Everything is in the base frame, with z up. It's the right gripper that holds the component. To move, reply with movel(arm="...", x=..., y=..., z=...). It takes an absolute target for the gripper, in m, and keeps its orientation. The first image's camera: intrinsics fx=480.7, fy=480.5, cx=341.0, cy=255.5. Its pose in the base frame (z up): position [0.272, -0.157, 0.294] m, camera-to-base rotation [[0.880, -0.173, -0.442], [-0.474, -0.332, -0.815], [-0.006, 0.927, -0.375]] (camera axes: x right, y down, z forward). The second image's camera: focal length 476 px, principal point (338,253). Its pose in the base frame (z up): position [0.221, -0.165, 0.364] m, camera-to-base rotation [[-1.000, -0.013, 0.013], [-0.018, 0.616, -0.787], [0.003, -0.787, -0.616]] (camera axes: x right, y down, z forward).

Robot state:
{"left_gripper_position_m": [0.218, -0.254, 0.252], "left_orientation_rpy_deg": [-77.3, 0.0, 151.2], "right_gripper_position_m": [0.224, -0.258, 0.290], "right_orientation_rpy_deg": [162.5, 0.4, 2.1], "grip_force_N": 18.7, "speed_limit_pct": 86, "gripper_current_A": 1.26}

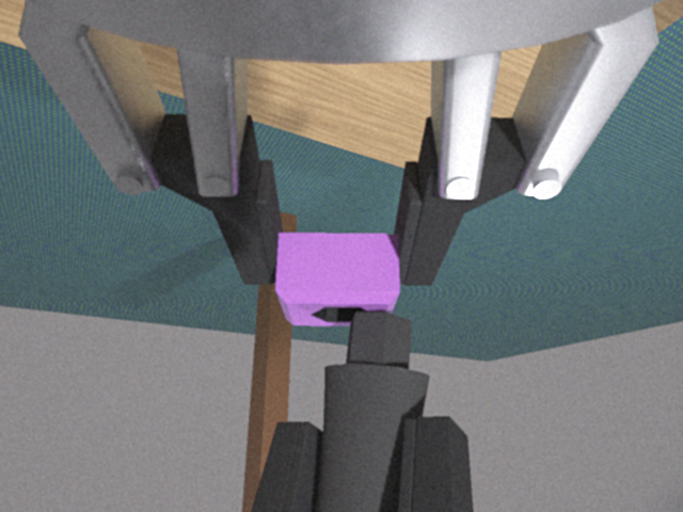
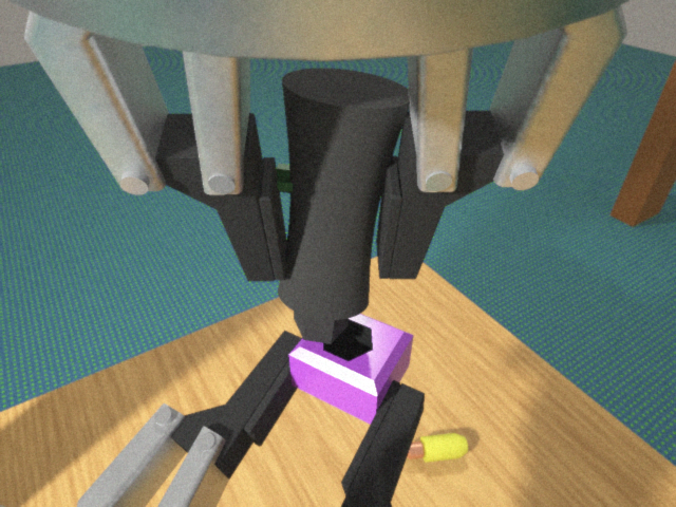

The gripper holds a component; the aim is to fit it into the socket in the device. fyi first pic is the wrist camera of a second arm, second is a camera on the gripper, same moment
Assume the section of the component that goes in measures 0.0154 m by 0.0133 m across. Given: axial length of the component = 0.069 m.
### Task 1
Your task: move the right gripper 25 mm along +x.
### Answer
movel(arm="right", x=0.249, y=-0.258, z=0.290)
